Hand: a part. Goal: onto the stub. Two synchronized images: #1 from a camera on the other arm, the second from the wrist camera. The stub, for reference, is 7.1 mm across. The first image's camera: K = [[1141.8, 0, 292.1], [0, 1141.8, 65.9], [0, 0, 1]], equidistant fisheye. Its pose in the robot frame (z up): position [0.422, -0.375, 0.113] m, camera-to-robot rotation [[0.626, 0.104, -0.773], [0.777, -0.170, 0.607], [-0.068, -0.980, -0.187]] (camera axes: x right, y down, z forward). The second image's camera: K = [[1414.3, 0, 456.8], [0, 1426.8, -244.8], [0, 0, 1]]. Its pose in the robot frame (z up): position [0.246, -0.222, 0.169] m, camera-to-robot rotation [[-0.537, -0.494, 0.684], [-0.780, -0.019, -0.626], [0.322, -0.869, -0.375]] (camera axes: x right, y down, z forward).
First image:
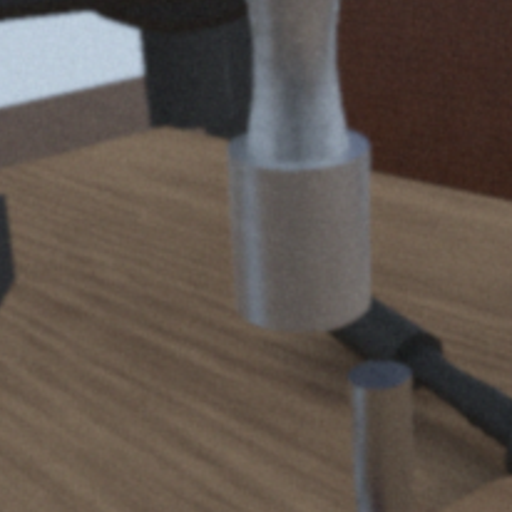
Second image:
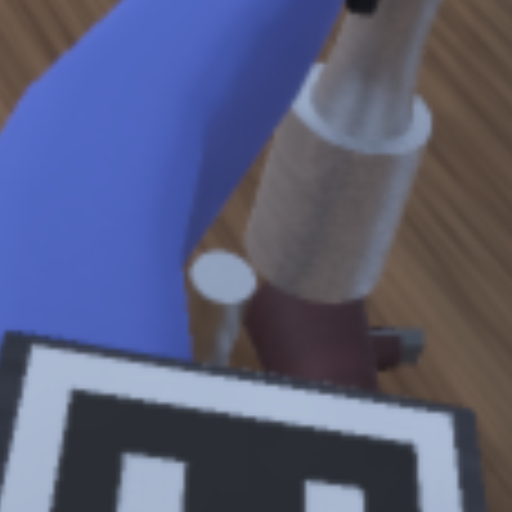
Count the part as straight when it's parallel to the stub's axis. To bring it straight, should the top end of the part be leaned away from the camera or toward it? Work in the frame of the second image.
Lean it 3 degrees toward the camera.
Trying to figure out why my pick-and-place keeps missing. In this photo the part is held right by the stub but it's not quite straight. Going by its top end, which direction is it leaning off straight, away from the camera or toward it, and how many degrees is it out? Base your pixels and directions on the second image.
Away from the camera, 3°
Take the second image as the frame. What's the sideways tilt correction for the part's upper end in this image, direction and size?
Right, 2°
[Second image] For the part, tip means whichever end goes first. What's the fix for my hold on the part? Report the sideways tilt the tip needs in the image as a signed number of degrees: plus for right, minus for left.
-2°
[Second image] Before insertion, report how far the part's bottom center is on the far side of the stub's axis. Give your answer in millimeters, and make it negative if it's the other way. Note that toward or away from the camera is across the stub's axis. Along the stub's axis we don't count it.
-1
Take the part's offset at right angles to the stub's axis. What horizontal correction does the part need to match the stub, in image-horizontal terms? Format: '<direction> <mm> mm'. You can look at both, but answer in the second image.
left 8 mm
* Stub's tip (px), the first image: [379, 374]
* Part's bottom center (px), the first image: [302, 303]
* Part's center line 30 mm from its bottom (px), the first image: [294, 37]
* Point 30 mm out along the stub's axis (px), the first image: [365, 113]
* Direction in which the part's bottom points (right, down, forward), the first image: [0.03, 0.97, 0.25]
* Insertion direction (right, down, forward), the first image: [0.07, 0.98, 0.19]
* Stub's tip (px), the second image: [223, 276]
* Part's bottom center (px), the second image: [313, 252]
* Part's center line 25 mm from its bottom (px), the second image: [379, 50]
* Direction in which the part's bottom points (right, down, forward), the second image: [-0.29, 0.90, 0.32]
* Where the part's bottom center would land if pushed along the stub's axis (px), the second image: [291, 312]
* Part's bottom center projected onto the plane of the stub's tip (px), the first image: [307, 372]
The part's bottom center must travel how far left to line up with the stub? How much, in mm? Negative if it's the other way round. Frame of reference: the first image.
-8
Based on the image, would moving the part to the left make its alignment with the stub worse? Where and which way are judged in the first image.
Yes
